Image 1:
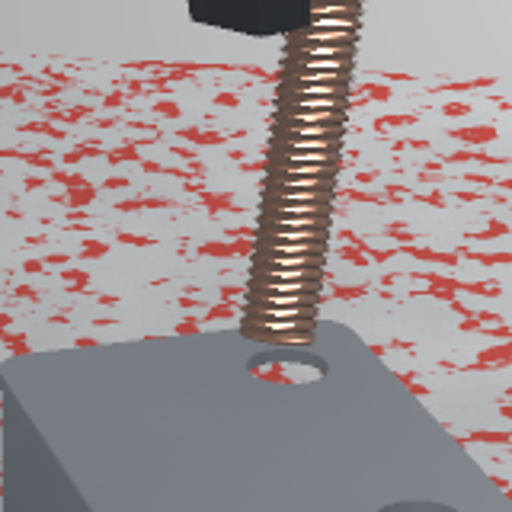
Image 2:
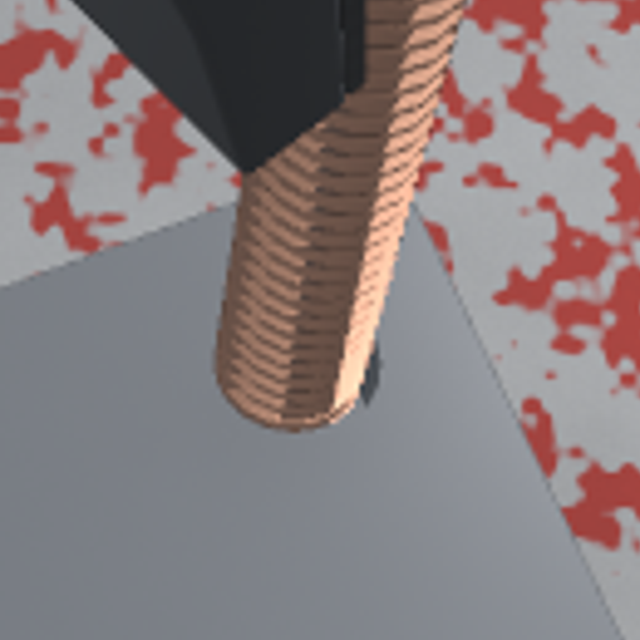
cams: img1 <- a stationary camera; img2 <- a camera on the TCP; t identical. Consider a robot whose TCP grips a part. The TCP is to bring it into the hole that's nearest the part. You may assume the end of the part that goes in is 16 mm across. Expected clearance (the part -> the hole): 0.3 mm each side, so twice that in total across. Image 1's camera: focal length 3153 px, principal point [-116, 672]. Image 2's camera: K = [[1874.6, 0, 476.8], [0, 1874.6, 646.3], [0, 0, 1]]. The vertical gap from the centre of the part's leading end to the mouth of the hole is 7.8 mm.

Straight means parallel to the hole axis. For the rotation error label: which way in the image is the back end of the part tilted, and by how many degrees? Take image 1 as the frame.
Right, 6°
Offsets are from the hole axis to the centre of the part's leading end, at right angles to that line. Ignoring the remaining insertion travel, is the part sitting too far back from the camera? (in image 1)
No.
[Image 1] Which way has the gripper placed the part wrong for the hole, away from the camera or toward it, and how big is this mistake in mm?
Toward the camera, 3.9 mm.
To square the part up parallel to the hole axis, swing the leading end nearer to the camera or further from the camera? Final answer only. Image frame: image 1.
further
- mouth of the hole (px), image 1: [287, 366]
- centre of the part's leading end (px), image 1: [276, 337]
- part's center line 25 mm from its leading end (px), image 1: [294, 213]
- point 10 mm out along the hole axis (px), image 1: [289, 320]
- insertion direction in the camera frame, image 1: [0.02, 0.86, 0.51]
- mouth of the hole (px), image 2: [305, 363]
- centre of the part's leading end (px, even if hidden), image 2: [286, 372]
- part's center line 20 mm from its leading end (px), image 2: [311, 256]
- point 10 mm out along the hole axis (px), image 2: [309, 330]
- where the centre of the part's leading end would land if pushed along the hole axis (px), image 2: [284, 397]
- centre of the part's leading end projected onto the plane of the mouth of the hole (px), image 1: [274, 373]
